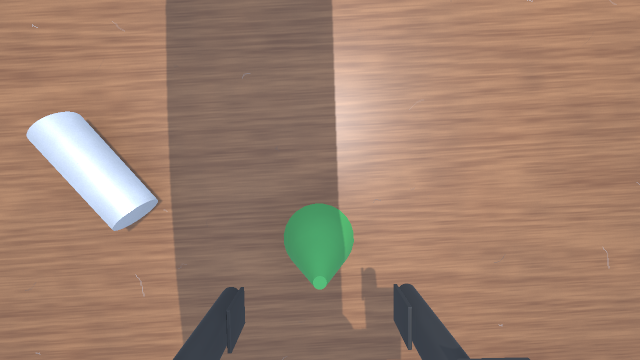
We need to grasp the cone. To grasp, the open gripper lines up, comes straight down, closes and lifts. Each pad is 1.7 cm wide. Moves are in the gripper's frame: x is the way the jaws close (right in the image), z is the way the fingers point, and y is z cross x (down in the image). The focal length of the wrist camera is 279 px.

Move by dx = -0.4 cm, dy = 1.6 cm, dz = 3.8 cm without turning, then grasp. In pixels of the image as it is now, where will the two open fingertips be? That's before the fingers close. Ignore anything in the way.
[255, 298] and [368, 295]

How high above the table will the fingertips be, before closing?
6.3 cm

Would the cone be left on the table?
Yes
